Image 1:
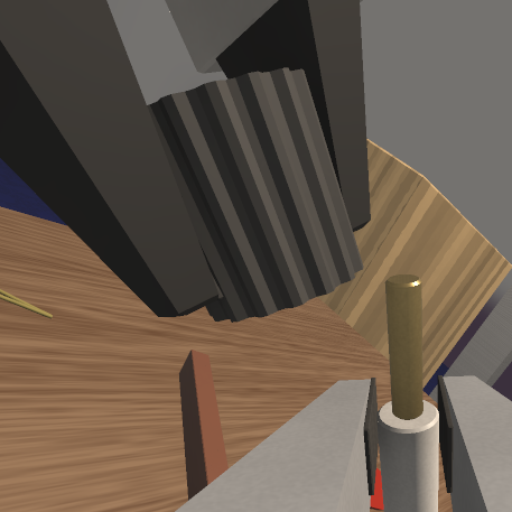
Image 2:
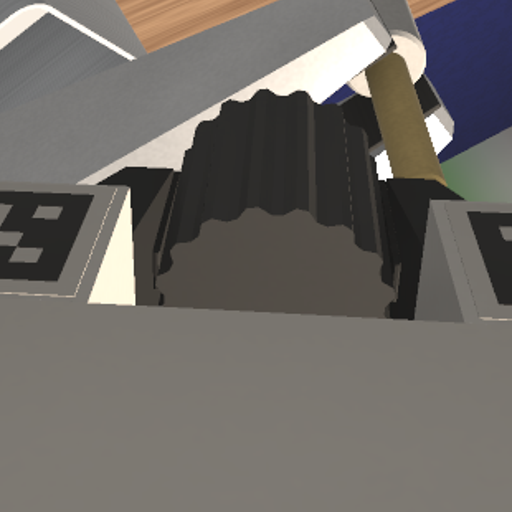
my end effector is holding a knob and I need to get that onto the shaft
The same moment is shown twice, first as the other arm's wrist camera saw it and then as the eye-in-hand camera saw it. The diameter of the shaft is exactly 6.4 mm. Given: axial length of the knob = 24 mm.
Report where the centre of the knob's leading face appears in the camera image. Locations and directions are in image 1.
(288, 287)
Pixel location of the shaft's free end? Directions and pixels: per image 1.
(403, 278)
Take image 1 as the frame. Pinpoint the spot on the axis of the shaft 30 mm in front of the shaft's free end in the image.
(396, 61)
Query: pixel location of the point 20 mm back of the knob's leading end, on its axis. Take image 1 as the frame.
(227, 136)
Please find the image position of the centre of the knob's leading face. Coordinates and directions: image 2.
(278, 174)
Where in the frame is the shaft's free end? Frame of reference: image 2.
(423, 194)
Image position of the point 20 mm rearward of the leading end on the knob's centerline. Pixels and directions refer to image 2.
(274, 279)
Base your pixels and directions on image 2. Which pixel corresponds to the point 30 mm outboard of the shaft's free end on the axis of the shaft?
(484, 396)
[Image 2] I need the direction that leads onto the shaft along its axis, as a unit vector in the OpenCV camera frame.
[-0.04, -0.68, 0.73]
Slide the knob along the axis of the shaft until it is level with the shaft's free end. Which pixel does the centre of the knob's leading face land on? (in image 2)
(276, 159)
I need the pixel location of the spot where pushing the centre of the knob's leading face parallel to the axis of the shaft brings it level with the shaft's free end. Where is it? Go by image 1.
(291, 305)
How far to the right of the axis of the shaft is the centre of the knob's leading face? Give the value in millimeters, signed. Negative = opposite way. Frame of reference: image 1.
-18.4
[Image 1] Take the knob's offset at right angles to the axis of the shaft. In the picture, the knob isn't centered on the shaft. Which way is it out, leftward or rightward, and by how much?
Leftward, 18.4 mm
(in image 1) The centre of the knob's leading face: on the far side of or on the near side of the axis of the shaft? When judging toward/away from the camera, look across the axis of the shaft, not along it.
Near side
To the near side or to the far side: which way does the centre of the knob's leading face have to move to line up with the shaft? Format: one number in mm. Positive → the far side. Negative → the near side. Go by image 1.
9.3
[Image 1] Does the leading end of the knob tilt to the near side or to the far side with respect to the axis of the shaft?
Near side
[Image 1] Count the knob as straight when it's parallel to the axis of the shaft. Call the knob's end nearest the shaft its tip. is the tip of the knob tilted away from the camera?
no
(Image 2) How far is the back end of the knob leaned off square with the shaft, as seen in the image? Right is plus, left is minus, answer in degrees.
-4°
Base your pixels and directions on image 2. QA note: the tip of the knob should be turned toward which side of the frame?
Left
